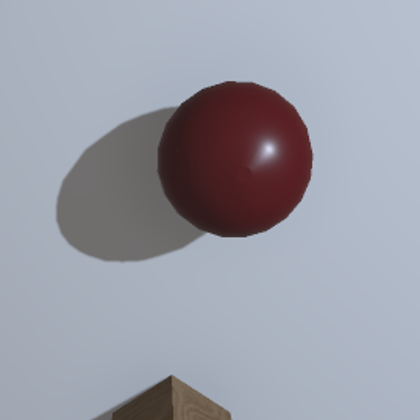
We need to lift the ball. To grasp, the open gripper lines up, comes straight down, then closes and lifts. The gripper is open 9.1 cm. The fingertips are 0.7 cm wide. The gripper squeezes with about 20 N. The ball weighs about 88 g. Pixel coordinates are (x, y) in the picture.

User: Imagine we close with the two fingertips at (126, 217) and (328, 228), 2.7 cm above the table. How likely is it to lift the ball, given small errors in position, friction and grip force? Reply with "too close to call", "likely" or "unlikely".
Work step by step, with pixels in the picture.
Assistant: Way in: clear.
The fingers overlap it by 2.6 cm from their tips.
They meet a corner or a slope.
That's too steep for friction to hold.
Answer: unlikely
